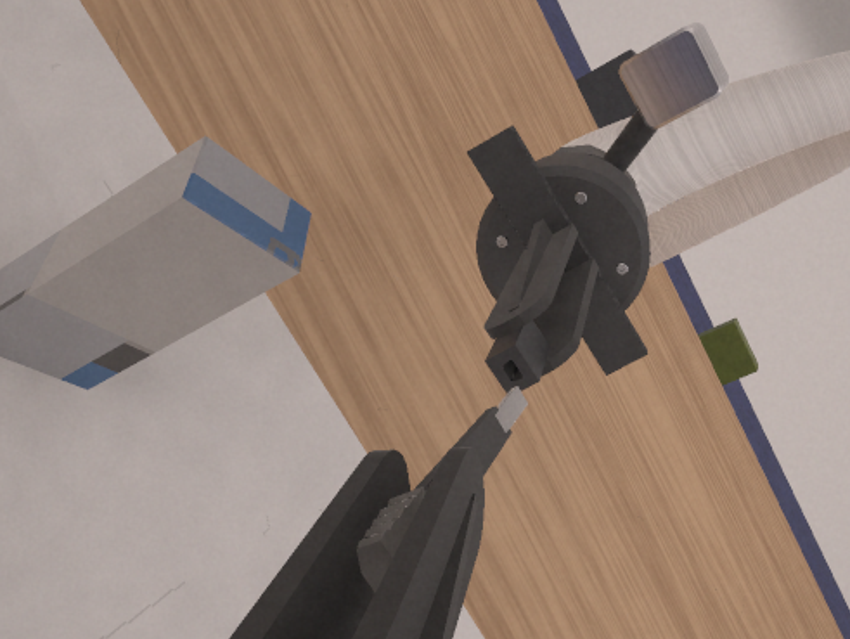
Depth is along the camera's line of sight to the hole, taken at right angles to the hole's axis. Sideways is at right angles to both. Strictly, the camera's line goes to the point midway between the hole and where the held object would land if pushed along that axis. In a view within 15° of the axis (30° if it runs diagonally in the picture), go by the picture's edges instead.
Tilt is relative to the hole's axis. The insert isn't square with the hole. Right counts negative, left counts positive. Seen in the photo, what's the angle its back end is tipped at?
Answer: 10°
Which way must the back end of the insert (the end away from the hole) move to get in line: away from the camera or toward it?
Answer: Toward it
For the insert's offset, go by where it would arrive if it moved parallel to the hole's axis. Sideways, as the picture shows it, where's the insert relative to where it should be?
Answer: Too far right
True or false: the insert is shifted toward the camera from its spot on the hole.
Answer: True
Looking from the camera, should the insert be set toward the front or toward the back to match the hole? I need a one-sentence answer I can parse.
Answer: It should be set toward the back.
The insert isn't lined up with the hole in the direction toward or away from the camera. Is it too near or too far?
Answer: Too near
